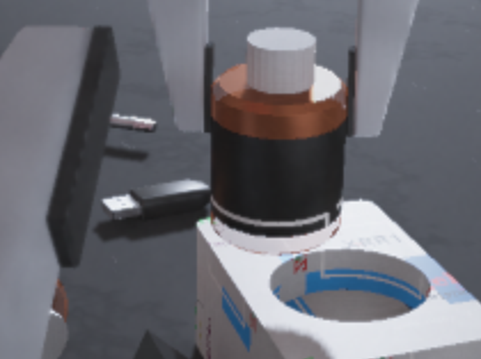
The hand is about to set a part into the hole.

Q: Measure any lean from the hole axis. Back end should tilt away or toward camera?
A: away
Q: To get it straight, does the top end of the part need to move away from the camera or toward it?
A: Away
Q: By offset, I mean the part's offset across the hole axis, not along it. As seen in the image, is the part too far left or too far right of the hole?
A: Too far left
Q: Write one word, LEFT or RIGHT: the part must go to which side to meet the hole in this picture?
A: RIGHT
